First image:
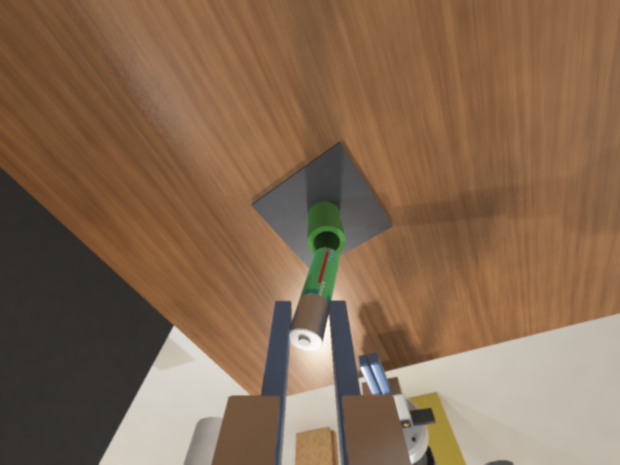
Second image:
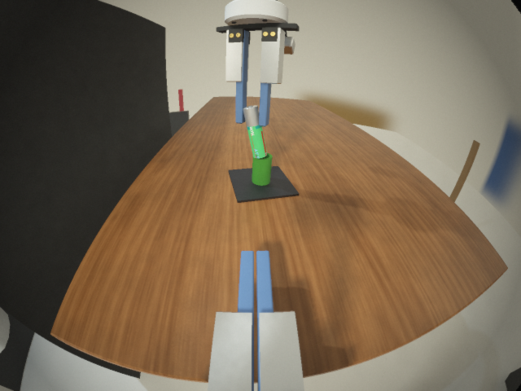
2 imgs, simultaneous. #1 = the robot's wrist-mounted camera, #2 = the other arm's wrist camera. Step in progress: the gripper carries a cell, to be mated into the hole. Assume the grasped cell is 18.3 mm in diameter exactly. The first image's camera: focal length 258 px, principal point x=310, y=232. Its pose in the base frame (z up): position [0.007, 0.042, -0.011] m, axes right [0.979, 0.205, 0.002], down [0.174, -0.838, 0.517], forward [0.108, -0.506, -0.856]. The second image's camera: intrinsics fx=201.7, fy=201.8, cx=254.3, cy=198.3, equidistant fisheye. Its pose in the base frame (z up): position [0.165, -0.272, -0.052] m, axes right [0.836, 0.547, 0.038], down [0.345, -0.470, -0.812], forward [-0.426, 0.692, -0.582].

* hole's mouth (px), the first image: x=326, y=242
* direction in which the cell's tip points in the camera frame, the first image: [0.22, -0.56, 0.80]
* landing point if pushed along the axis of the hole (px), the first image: x=326, y=254
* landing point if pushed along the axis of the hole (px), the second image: x=260, y=158
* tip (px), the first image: x=326, y=257

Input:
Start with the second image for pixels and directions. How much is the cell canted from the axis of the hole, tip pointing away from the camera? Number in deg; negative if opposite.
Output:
-1
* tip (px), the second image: x=260, y=155
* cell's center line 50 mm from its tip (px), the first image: x=311, y=315
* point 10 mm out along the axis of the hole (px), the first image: x=327, y=250

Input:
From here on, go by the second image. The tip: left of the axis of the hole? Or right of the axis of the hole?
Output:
left

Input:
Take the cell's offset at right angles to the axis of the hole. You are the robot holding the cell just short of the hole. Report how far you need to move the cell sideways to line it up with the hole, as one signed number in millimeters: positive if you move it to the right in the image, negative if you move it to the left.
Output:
+3 mm
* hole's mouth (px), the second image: x=262, y=155

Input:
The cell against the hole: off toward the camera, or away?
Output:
toward the camera

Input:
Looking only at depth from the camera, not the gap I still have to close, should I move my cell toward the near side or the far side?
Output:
Toward the far side.
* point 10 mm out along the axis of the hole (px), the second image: x=262, y=148

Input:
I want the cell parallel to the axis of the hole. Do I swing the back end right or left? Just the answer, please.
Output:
right
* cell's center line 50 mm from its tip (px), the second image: x=252, y=118
